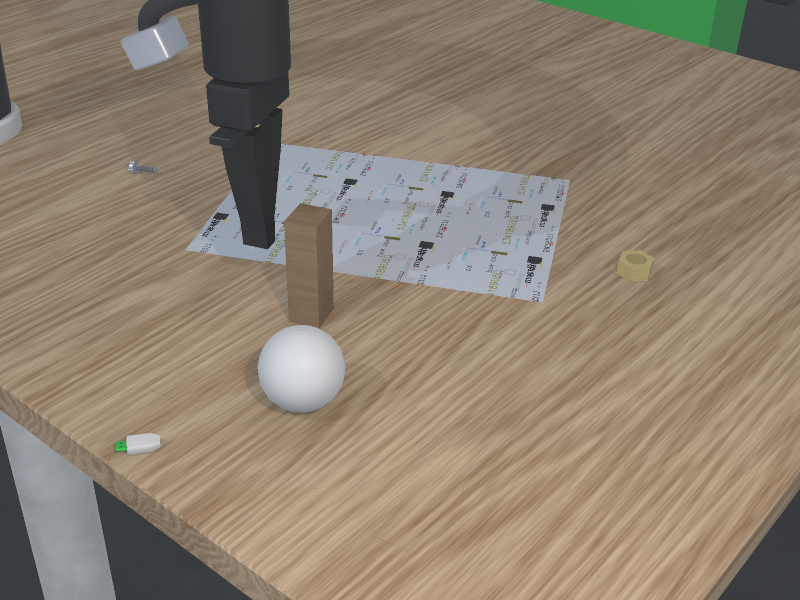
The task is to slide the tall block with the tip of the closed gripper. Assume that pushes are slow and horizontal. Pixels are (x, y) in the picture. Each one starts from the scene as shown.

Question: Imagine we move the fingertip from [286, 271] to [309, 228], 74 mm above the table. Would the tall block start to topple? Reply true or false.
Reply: true

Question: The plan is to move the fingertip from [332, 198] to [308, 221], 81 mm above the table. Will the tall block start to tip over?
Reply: Yes
